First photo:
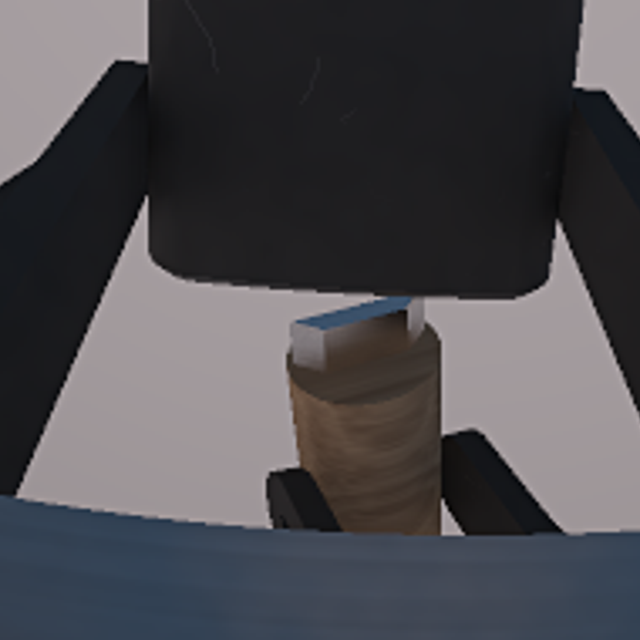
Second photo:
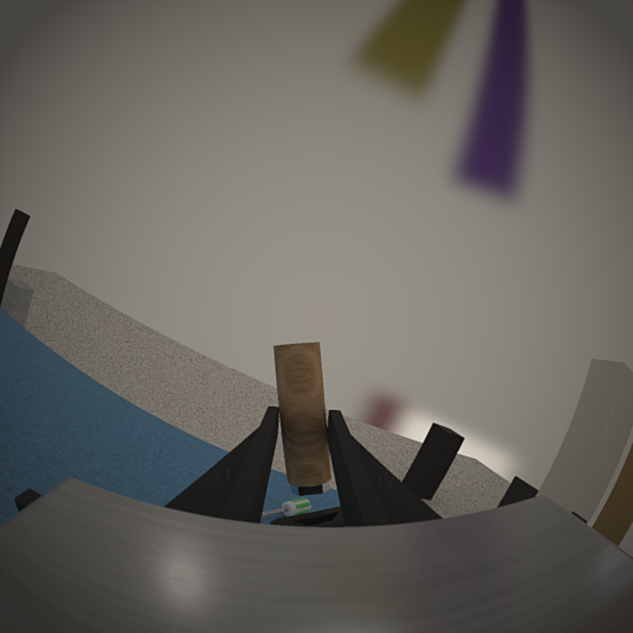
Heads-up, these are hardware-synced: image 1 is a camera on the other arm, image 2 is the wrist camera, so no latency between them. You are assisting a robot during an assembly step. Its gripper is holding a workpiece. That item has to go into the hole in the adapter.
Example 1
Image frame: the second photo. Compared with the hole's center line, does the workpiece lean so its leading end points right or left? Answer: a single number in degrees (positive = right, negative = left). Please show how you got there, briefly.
Leading end at (310, 493)
50 mm back along its center line: (301, 401)
If it were straight, that would be at (319, 404)
The difference has a component of 18.7 px left
At about 2.13 px/mm, that's 18.7 / 2.13 = 8.8 mm
Its rear end leans asin(8.8 / 50) = 10° that way, so its leading end points right
Answer: 10
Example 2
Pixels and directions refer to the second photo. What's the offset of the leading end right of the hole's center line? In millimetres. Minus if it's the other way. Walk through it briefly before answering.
Leading end at (310, 493), hole at (319, 518)
Gap along the axis ≈ 11.7 mm
Pushed straight in, it lands at (309, 510)
Its miss has a component of 10.9 px left
Scale that way ≈ 1.94 px/mm
Offset = 10.9 / 1.94 = 5.6 mm
Answer: -5.6
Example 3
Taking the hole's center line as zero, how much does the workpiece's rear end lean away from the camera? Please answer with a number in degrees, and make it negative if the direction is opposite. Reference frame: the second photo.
8
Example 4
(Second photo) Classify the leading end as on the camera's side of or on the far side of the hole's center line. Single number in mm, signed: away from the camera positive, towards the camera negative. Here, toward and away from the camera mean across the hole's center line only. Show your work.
The second photo: leading end at (310, 493), hole at (319, 518)
The first photo: leading end at (361, 312), hole at (350, 273)
Let g be the gap along the axis, d the offset away from the second photo's camera, and s the offset to the right in the second photo
s ≈ -5.6 mm
In the second photo it looks 13.1 mm out along the axis: 0.76 g + 0.65 d + 0.01 s = 13.1
In the first photo it looks 5.5 mm out along the axis: 0.85 g - 0.46 d + 0.25 s = 5.5
Solving: g = 11.7 mm, d = 6.6 mm
Answer: 6.6
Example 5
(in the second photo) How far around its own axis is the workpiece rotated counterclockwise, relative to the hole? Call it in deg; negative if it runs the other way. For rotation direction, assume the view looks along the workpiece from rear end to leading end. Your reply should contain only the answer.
-20
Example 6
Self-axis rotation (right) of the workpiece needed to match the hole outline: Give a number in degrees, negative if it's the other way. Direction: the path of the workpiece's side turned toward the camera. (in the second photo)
20
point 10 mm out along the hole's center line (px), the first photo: (346, 335)
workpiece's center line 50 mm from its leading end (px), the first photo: (374, 510)
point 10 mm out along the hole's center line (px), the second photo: (321, 504)
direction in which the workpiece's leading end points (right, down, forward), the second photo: [0.08, 0.99, -0.10]
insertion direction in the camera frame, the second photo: [-0.09, 1.00, 0.04]
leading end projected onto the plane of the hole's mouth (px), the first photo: (366, 241)
